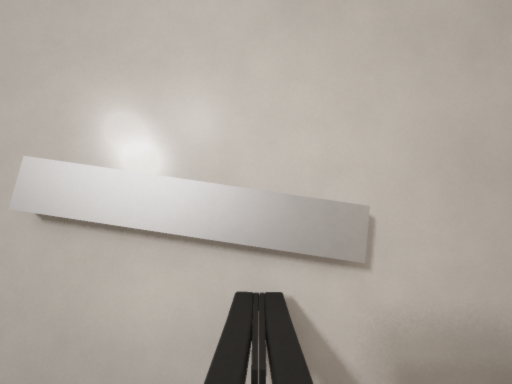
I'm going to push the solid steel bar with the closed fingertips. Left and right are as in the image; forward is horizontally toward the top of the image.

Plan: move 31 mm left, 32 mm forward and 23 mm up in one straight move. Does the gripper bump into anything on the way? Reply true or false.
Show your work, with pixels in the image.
Path of the gripper's tip: (259, 300) to (180, 228)
Height above the table: 10 mm to 33 mm
Nothing is in the way.
Answer: false
